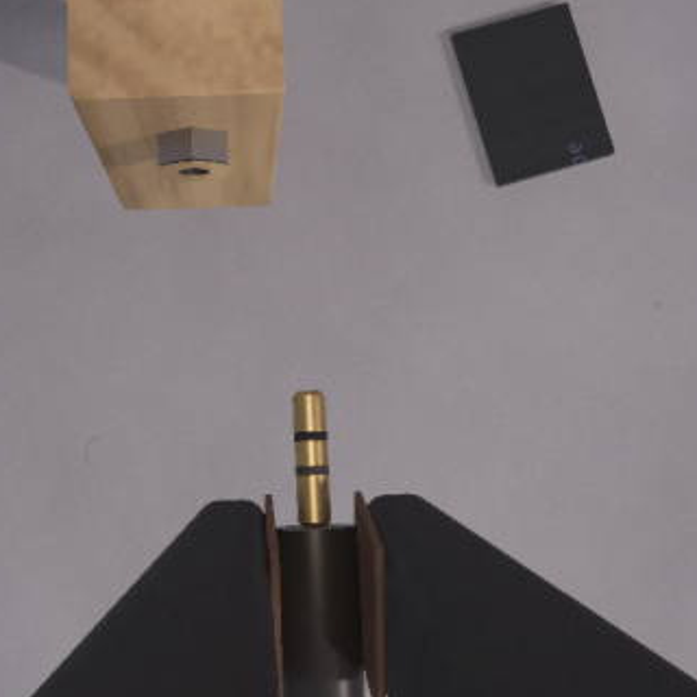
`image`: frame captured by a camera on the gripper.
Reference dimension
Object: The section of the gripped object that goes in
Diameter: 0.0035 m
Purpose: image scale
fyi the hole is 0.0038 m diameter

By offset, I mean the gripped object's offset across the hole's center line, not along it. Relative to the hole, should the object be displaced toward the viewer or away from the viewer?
Away from the viewer
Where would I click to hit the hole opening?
(194, 171)
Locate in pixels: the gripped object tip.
(308, 391)
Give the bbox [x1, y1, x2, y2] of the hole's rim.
[178, 167, 209, 175]
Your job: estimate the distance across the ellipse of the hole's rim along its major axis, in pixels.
31 px
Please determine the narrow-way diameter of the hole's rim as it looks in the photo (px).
8 px
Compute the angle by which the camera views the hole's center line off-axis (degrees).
76°
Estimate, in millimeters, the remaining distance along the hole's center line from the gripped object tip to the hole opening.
28.3 mm
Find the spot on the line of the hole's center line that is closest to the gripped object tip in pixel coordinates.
(201, 403)
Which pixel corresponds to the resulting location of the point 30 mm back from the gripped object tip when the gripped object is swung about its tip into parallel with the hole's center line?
(320, 684)
